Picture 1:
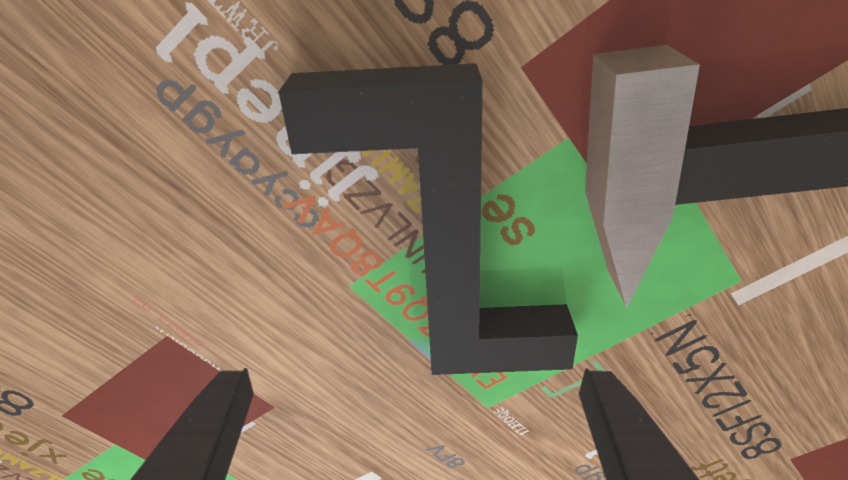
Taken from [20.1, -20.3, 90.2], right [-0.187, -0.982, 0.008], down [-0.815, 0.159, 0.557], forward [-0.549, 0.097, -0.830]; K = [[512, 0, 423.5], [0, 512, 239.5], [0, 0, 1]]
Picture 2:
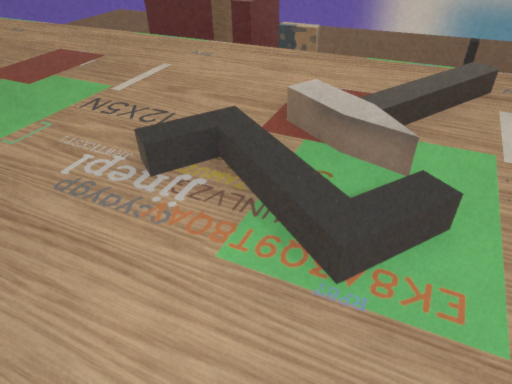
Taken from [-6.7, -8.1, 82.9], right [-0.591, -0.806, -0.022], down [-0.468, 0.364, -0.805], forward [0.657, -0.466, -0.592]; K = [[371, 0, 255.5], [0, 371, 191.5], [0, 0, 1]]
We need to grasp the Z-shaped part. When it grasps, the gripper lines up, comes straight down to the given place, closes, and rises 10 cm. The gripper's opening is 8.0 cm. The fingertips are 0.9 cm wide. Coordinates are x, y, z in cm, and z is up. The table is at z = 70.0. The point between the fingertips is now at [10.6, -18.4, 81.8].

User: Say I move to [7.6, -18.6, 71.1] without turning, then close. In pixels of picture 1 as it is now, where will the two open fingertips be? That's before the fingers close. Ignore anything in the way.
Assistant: [347, 237] and [525, 237]

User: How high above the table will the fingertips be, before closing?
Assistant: 1.1 cm

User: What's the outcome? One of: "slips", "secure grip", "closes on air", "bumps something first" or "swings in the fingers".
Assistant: secure grip

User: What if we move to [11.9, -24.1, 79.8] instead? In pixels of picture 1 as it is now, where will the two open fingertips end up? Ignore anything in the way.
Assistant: [471, 252] and [790, 253]

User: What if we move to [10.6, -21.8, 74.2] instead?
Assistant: [400, 201] and [622, 202]

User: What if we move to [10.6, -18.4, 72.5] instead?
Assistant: [315, 194] and [519, 195]

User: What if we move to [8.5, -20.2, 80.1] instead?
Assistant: [354, 374] and [631, 374]
